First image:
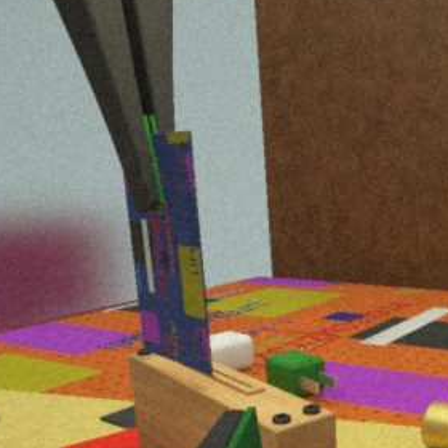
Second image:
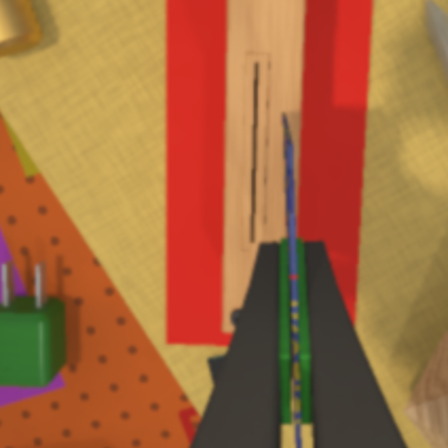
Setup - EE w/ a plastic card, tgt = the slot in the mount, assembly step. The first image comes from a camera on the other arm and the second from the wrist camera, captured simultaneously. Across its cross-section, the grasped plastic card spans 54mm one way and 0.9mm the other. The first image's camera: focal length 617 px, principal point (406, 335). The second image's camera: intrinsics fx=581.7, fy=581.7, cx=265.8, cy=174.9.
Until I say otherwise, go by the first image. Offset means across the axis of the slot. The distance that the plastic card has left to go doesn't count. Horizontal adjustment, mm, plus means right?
14.7 mm
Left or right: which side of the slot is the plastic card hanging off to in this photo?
left
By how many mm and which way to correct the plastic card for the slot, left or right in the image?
14.7 mm right
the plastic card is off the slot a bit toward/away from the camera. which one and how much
away, 8.4 mm
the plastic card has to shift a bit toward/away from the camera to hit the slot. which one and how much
toward, 8.4 mm
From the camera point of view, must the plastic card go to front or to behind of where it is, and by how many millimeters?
To front, 8.4 mm
